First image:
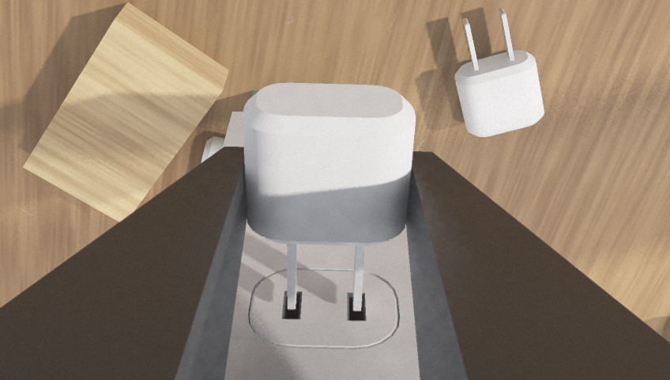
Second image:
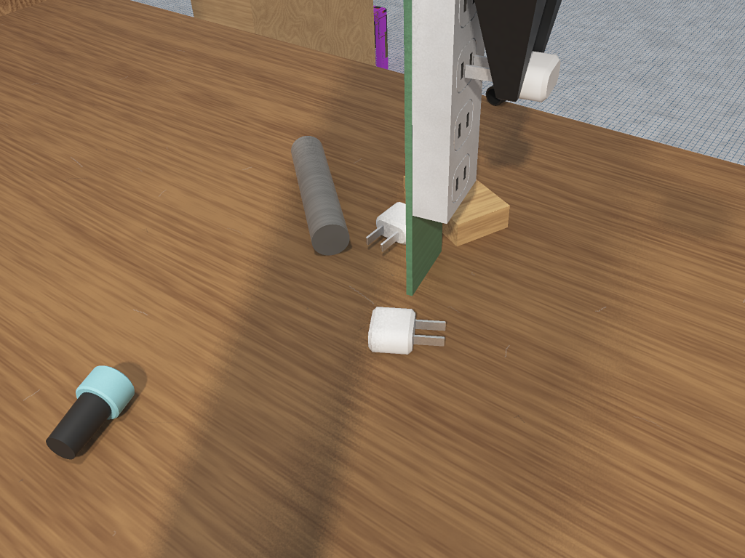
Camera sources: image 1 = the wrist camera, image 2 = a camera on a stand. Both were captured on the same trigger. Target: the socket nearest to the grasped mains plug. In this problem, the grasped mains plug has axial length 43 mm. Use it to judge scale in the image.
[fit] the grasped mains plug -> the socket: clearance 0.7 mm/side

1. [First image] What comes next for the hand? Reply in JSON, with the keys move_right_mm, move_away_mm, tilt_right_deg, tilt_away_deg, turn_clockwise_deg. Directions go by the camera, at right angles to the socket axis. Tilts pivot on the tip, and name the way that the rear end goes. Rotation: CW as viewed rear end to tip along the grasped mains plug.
{"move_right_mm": 0.0, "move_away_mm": 0.1, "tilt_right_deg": 0, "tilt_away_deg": 0, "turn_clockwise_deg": 0}
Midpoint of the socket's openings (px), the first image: [324, 305]
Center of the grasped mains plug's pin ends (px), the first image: [324, 300]
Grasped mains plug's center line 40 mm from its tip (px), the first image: [329, 117]
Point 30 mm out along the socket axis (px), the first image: [327, 175]
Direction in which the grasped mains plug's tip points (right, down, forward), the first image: [-0.03, 0.85, 0.53]
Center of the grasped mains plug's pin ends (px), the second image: [469, 65]
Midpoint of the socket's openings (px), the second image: [466, 65]
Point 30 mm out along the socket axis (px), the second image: [524, 74]
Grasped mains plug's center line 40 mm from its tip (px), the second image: [546, 78]
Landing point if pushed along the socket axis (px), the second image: [466, 65]
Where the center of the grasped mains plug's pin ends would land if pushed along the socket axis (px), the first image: [324, 306]
